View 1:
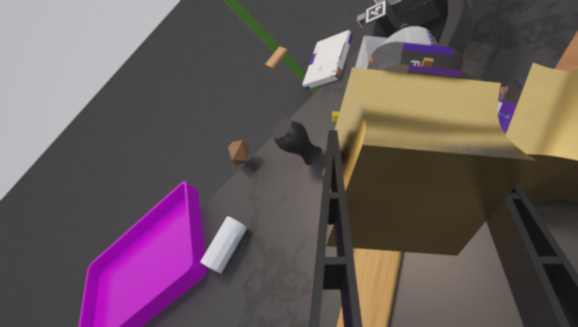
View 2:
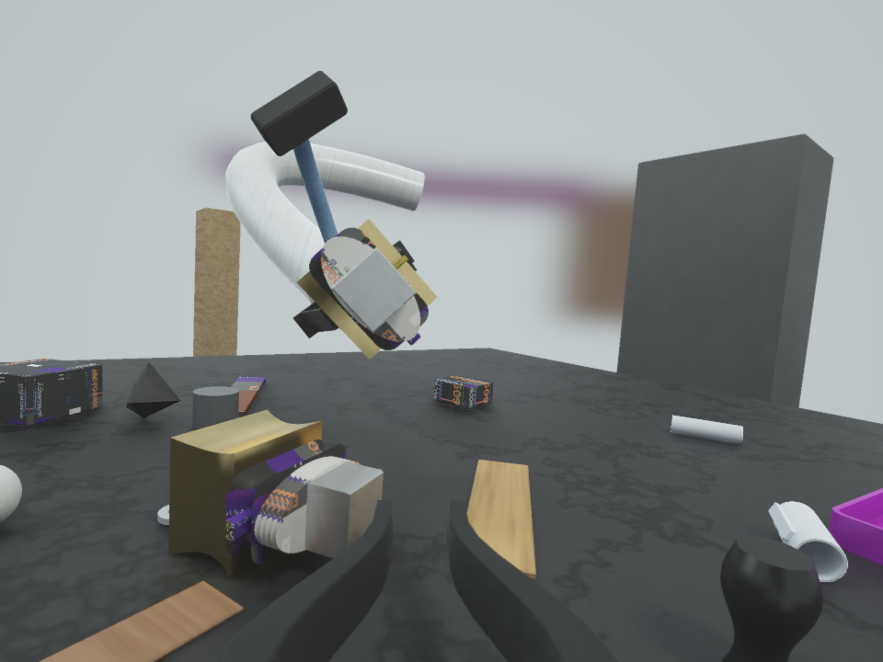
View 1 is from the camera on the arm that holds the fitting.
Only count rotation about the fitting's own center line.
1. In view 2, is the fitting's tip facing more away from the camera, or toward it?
Toward

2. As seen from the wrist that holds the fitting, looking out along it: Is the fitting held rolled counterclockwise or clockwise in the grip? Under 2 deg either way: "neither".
Clockwise

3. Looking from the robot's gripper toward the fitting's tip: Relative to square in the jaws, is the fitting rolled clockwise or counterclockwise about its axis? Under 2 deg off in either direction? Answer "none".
Clockwise
